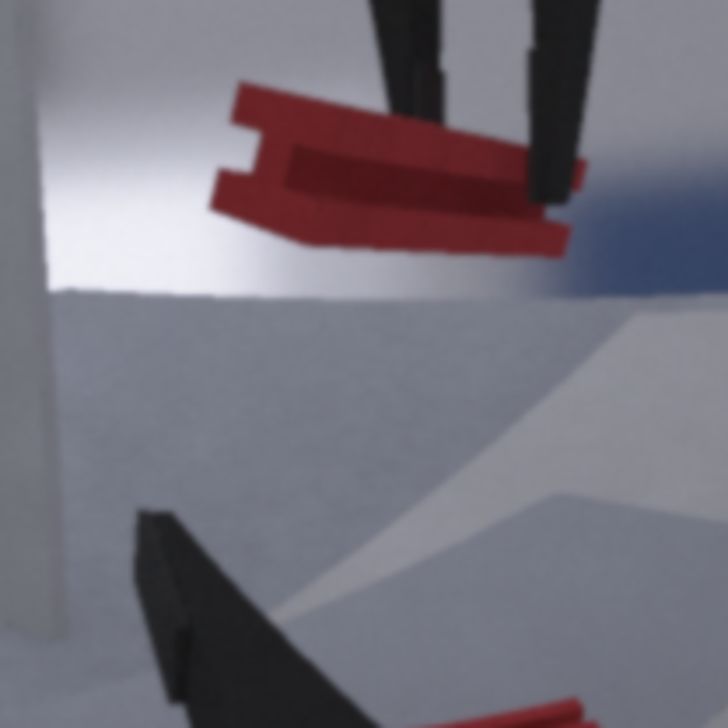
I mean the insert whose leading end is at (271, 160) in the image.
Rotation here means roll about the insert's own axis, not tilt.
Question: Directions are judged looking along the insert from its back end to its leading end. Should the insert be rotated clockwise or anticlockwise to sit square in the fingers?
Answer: Clockwise
